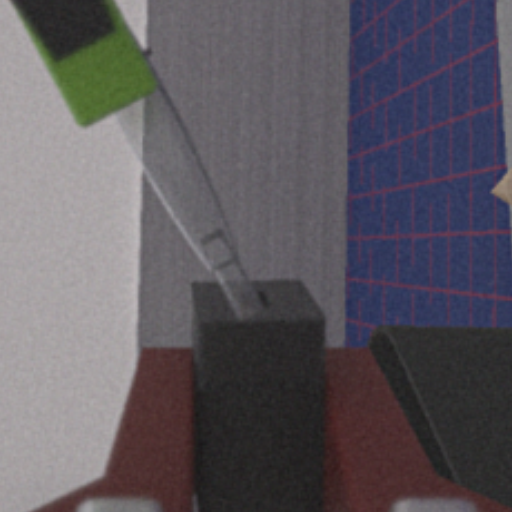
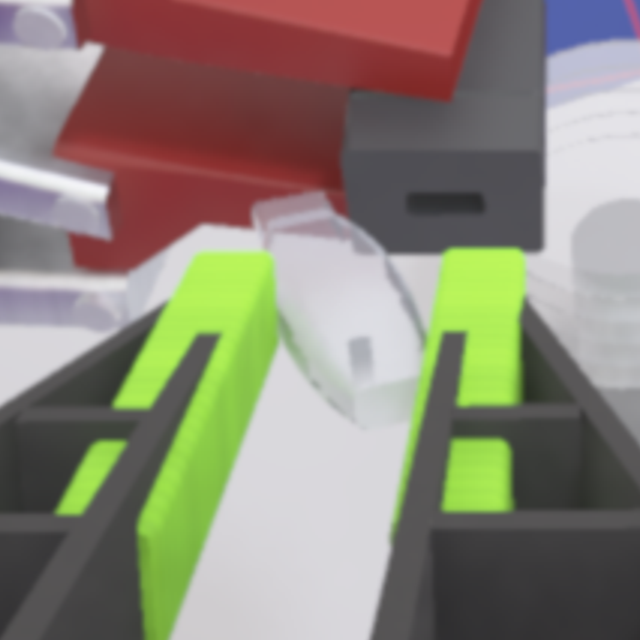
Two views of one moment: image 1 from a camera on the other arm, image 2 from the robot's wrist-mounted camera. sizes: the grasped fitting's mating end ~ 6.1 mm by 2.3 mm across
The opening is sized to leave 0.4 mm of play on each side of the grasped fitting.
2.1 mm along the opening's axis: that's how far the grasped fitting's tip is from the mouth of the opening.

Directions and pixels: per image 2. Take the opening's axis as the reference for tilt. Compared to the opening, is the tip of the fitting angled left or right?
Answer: Left.
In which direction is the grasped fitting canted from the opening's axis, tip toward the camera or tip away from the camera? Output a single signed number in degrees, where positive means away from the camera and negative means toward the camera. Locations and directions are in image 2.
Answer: 30
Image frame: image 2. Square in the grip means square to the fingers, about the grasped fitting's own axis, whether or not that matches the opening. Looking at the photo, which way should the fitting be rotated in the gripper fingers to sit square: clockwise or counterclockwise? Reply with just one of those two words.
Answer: clockwise
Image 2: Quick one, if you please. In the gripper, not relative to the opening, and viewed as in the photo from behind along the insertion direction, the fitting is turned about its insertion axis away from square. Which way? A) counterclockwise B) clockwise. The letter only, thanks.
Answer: A
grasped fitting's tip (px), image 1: [251, 314]
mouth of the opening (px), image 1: [253, 299]
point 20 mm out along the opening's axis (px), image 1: [253, 118]
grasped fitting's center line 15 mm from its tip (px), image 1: [180, 179]
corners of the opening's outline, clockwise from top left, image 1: [237, 291], [263, 291], [271, 307], [243, 307]
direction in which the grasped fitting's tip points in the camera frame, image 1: [0.46, 0.87, -0.18]
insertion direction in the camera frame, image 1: [0.01, 0.99, 0.14]
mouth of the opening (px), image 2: [445, 203]
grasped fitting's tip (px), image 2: [288, 209]
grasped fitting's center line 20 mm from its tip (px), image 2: [335, 295]
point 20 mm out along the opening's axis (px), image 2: [432, 392]
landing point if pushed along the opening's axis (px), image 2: [290, 191]
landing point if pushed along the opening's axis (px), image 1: [251, 334]
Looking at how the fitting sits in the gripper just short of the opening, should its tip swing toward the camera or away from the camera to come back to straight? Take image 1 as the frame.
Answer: Its tip should swing 18° away from the camera.
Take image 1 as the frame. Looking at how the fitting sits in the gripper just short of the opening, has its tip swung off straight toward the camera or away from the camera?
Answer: Its tip has swung 18° toward the camera.
